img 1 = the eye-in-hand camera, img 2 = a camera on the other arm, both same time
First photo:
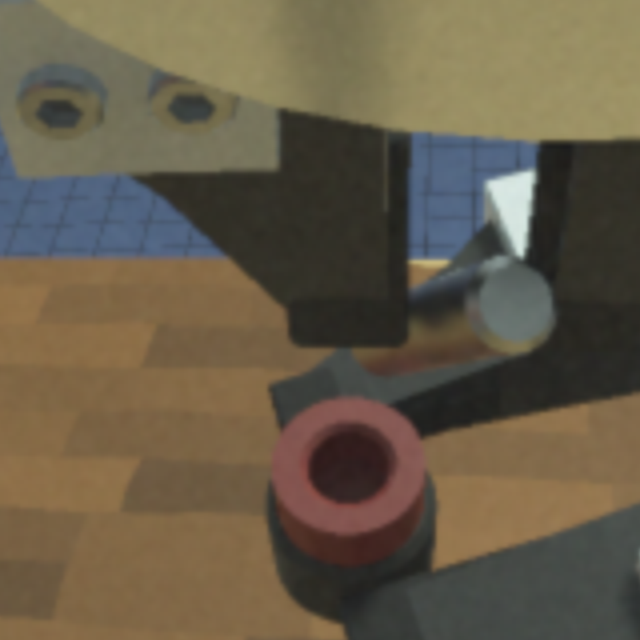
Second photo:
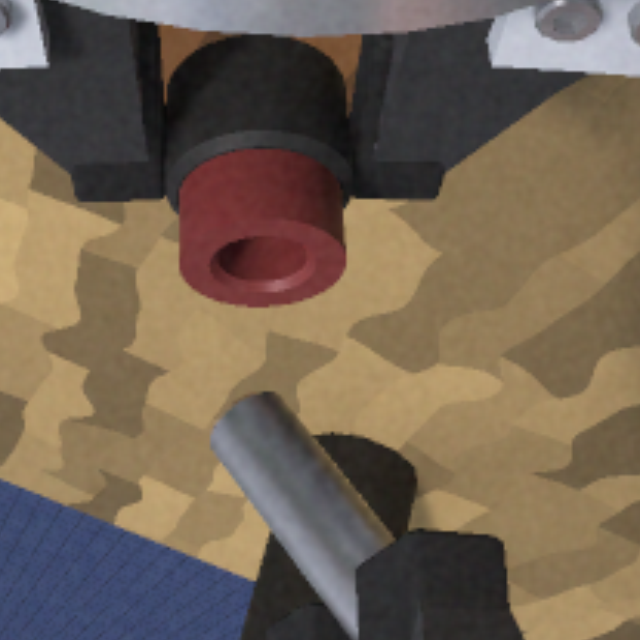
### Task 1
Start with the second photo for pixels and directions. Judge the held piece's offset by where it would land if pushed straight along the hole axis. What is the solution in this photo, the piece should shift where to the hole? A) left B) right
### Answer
B
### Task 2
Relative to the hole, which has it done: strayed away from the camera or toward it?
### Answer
toward
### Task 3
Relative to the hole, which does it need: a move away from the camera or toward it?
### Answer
away
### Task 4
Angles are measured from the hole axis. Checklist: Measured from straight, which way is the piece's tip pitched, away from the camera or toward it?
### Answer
The tip is pitched 10° away from the camera.
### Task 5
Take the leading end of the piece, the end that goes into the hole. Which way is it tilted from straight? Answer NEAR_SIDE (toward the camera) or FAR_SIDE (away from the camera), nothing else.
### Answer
FAR_SIDE
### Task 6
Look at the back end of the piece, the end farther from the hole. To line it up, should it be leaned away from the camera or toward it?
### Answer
Away
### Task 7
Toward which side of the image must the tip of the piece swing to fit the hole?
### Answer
Right
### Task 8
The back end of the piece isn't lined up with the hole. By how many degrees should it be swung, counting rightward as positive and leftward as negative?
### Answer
-31°
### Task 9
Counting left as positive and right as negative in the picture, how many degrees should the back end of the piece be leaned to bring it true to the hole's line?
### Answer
31°
